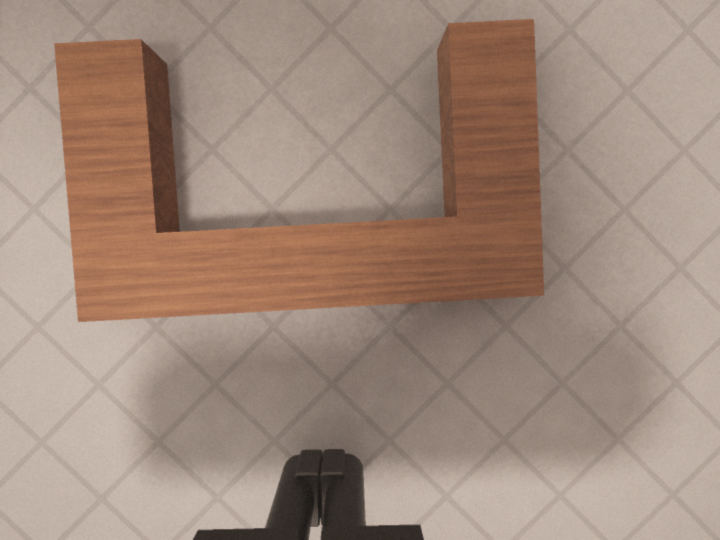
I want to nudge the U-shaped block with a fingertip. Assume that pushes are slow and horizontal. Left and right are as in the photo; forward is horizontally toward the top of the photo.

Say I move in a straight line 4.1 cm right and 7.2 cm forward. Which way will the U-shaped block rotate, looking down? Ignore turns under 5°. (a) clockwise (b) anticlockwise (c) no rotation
b
